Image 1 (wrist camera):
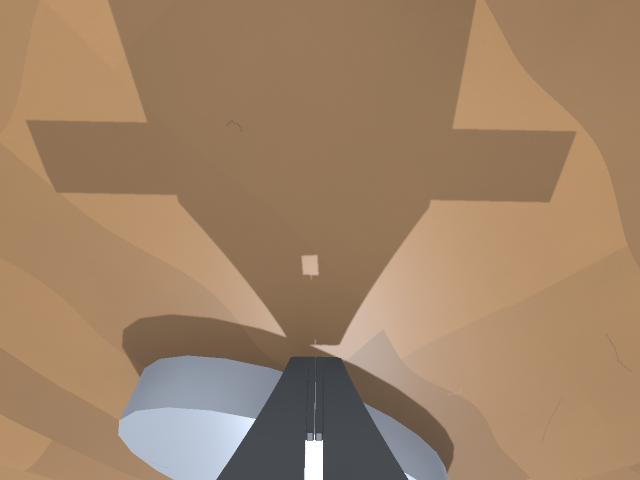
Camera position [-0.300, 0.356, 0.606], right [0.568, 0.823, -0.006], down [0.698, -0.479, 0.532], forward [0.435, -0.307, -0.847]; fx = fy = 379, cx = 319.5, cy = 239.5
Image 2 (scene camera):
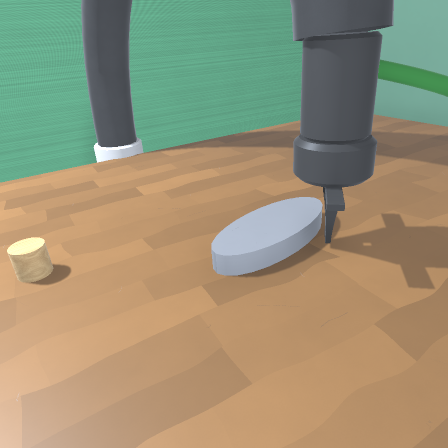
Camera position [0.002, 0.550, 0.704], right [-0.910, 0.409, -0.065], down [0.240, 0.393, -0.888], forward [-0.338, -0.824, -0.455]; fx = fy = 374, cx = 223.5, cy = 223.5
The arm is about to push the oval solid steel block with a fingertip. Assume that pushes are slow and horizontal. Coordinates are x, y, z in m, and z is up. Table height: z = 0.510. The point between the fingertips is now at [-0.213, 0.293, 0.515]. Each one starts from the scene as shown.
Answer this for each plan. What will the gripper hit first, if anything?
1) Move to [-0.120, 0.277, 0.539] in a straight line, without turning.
The oval solid steel block
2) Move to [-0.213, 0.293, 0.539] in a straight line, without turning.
Nothing
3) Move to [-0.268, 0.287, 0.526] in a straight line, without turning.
Nothing
